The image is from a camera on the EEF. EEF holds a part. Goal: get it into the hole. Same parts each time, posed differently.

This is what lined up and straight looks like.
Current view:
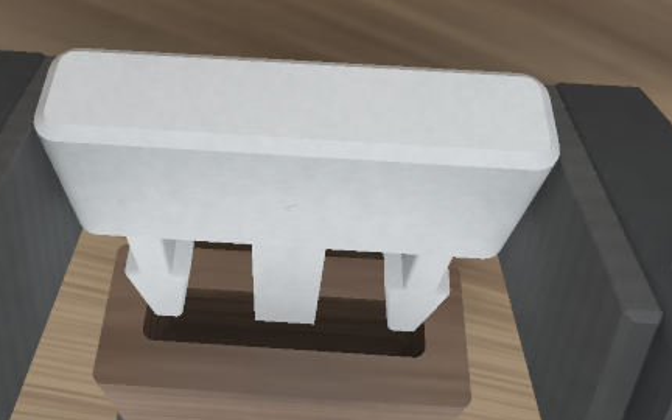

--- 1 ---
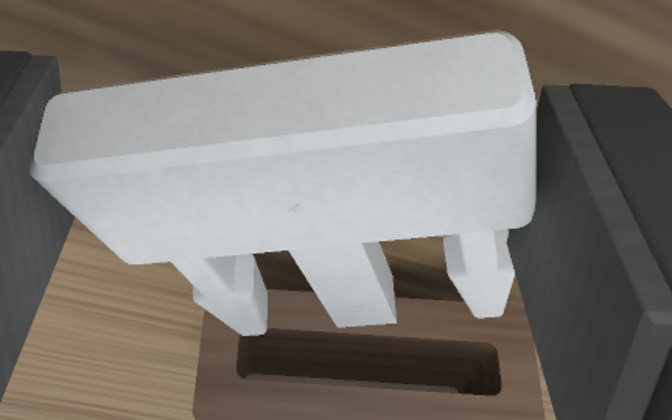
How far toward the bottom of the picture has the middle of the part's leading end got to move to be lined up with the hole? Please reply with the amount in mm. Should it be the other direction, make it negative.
1.8
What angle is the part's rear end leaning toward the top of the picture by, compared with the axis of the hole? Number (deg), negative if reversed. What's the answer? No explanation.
1
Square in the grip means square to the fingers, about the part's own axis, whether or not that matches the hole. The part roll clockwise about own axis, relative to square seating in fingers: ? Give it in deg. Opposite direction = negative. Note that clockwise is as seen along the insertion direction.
-3
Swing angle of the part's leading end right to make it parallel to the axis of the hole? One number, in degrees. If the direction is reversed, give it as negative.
-15
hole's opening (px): (368, 360)
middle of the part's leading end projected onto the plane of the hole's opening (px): (352, 347)

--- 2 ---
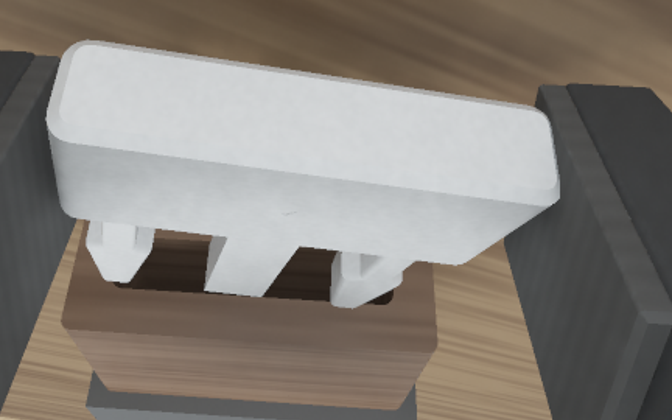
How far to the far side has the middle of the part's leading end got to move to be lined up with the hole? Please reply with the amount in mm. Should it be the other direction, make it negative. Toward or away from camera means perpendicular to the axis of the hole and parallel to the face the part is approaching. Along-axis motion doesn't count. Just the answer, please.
1.9
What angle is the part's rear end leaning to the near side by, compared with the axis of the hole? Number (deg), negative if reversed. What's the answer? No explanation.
6
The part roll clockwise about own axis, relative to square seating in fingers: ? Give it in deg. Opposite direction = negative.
0
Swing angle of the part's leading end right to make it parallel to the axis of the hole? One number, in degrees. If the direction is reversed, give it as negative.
9
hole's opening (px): (253, 269)
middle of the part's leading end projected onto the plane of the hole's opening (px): (235, 285)

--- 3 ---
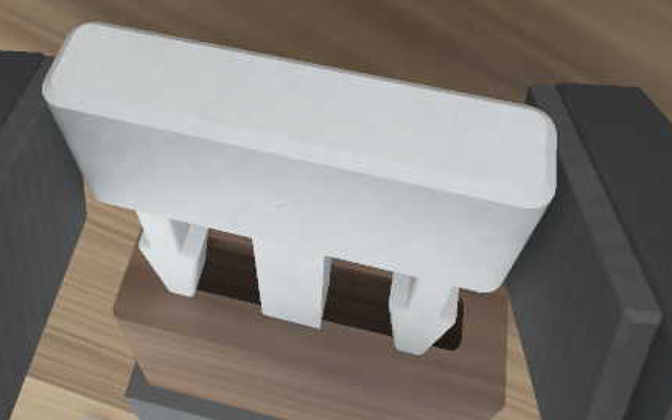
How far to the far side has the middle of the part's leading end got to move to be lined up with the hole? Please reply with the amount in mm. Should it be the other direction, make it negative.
1.9
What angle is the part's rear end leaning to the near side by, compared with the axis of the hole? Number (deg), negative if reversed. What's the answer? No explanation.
0
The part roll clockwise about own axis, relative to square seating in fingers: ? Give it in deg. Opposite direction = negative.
11
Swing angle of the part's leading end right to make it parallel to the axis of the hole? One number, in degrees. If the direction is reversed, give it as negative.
-2
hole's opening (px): (314, 288)
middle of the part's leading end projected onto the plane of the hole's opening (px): (296, 301)

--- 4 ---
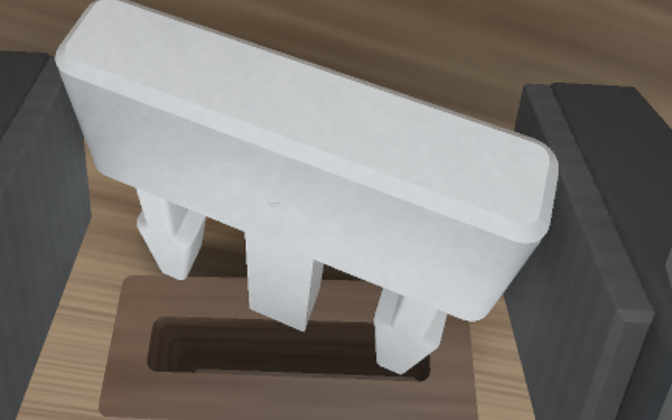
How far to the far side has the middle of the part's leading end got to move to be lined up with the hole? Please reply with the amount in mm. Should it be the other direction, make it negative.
-2.5
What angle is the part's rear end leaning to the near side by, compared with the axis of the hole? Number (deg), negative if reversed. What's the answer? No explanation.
3
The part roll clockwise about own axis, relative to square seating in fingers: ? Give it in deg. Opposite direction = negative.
18
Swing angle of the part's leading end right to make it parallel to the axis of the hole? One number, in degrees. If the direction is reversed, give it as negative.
6
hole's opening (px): (286, 347)
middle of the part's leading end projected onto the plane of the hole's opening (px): (292, 324)

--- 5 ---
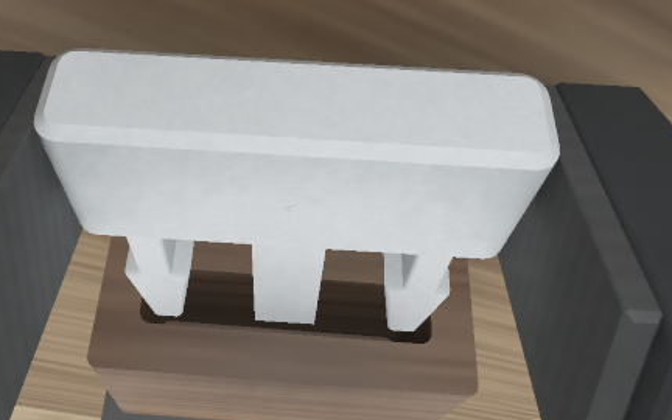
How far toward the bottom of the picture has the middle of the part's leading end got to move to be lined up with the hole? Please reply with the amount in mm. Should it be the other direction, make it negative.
-0.4
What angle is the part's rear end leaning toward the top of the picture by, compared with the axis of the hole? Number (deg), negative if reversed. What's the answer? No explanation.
2
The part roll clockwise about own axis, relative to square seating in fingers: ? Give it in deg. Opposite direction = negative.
0
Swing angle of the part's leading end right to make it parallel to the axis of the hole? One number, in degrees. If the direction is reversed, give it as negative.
-2
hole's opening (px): (287, 304)
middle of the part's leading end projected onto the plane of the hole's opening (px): (284, 307)

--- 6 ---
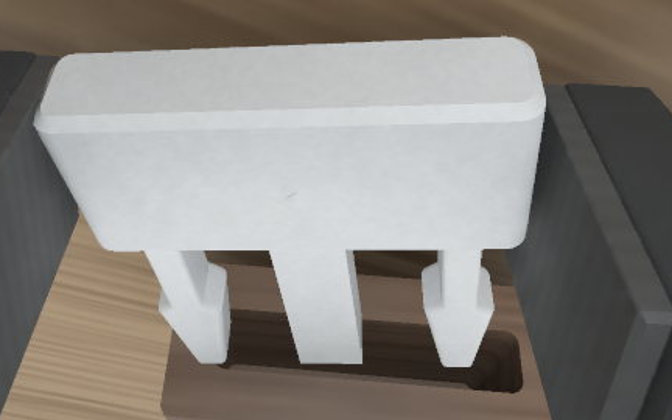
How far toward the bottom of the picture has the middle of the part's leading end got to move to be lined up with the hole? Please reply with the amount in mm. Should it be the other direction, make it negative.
0.3
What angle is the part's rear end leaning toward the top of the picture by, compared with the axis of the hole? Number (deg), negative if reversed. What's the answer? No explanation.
9
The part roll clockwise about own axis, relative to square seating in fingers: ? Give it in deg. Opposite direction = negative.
1
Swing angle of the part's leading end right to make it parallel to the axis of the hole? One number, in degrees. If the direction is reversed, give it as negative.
-8
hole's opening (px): (367, 349)
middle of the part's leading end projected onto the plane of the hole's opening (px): (330, 347)

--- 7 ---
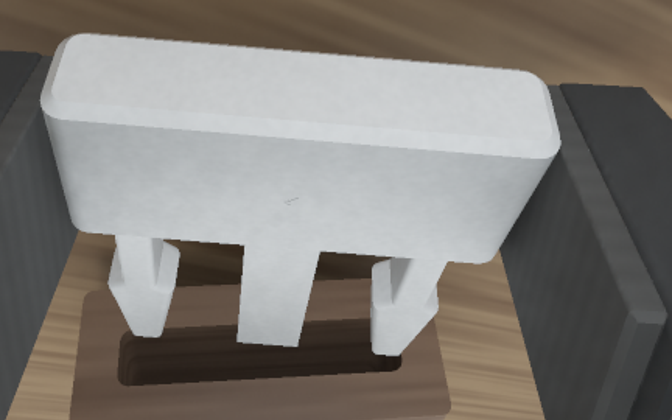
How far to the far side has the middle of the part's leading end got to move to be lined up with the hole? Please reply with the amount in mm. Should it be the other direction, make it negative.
0.4
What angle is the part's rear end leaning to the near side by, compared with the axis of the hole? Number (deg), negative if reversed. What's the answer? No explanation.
0
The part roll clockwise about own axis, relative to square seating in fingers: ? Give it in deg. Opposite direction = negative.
0
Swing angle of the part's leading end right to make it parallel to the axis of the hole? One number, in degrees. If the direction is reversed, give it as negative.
1
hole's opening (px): (261, 350)
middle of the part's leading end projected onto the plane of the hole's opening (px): (264, 354)
